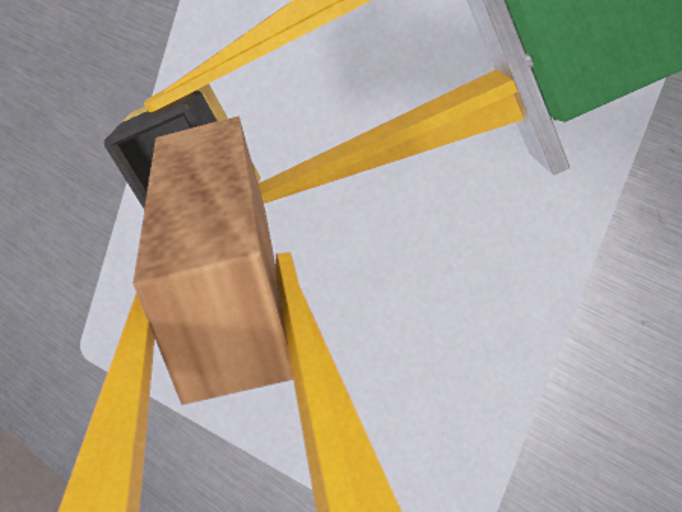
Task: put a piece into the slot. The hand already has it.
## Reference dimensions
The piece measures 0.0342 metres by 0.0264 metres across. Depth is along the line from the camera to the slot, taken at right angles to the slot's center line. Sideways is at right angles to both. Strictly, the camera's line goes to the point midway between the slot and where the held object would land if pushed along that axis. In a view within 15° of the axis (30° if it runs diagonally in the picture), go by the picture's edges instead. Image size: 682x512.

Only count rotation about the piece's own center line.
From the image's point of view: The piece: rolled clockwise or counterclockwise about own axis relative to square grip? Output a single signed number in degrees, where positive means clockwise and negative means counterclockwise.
-13
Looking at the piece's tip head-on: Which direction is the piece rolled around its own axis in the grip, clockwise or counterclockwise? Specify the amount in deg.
13° clockwise
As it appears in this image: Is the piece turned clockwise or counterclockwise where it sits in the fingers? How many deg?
13° counterclockwise
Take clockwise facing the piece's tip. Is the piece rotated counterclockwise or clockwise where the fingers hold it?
clockwise
